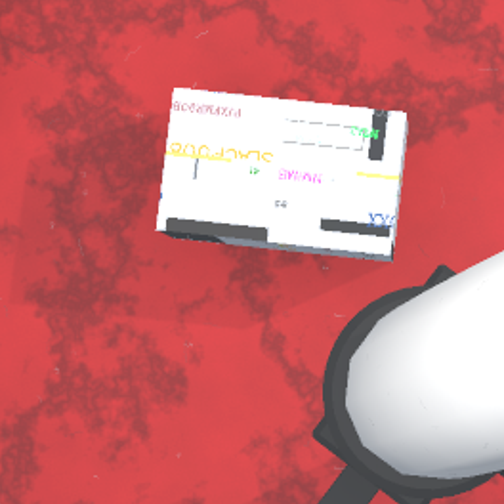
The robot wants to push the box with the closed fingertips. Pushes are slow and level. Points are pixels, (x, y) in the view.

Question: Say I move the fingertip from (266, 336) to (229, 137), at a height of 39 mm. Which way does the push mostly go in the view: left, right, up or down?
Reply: up

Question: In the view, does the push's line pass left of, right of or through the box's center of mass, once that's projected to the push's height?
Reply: Left of it

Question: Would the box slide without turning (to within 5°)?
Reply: No
